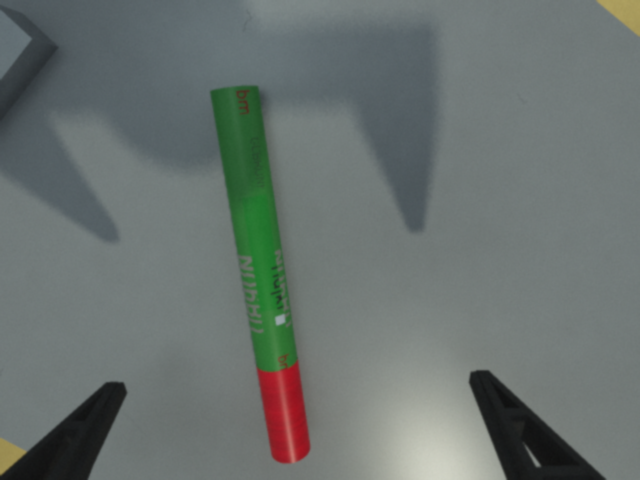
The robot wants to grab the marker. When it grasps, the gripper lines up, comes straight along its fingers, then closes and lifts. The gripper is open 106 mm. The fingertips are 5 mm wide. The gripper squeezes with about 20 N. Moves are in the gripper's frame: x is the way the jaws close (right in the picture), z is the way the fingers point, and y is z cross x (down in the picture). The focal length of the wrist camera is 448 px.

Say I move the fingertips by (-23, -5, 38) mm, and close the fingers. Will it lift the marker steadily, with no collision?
Yes

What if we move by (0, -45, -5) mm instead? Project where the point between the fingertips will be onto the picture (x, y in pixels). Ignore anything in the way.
(285, 267)

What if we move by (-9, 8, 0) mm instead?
(269, 399)
